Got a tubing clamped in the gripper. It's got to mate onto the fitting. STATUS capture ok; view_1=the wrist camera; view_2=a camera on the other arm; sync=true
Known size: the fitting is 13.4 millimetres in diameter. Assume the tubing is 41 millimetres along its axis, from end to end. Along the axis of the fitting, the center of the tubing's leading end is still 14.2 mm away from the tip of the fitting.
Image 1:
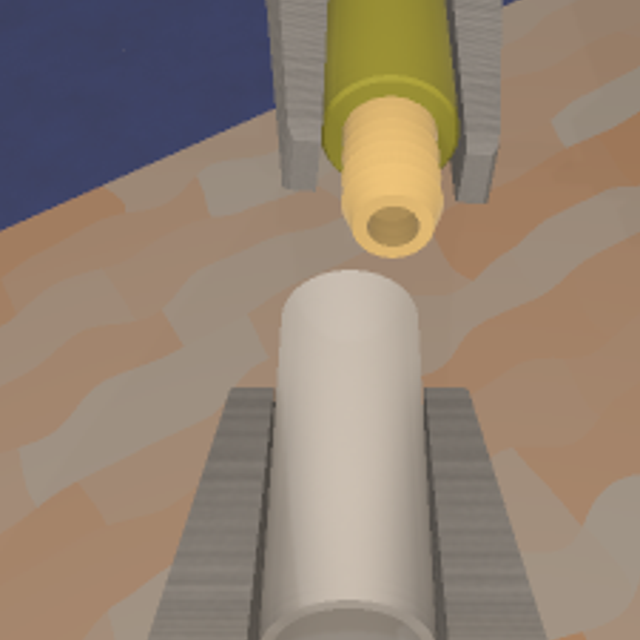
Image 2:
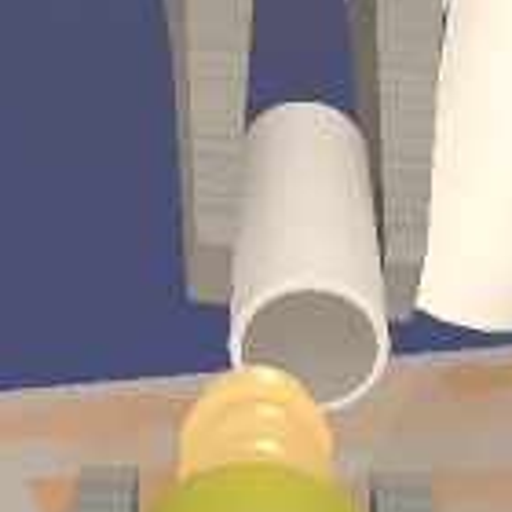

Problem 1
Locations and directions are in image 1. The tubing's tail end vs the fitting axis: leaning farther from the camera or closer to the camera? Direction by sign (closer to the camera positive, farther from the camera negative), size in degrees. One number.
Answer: 0

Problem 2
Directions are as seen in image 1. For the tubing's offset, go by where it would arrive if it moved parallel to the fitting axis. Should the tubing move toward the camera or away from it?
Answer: toward

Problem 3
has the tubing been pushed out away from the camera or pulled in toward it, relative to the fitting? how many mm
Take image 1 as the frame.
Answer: pushed out away from the camera, 2 mm

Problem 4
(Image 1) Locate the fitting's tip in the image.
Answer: (393, 226)

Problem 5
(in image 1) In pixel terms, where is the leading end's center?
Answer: (349, 319)

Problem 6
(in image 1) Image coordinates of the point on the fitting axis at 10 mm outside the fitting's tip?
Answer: (395, 282)

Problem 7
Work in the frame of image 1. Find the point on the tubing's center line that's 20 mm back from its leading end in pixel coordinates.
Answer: (348, 459)

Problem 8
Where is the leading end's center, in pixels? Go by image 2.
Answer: (309, 348)

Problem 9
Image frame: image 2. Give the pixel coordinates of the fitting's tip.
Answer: (256, 413)

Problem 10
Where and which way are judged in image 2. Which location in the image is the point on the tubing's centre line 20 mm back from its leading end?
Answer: (305, 247)

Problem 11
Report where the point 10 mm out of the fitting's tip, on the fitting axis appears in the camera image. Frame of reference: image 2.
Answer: (257, 351)

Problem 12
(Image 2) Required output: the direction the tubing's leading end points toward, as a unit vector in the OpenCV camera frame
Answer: [-0.01, 0.39, -0.92]

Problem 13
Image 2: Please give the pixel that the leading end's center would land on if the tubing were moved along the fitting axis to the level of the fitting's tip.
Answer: (312, 436)

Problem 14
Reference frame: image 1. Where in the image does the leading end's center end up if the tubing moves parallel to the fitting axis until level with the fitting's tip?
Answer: (350, 237)

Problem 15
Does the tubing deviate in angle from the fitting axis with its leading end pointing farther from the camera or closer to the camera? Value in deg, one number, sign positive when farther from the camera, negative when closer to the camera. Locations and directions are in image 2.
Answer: 0

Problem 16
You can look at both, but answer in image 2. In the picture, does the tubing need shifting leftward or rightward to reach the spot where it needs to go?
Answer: It needs shifting leftward.

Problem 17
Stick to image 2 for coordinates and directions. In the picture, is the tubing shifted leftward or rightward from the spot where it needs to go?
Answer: It's shifted rightward.
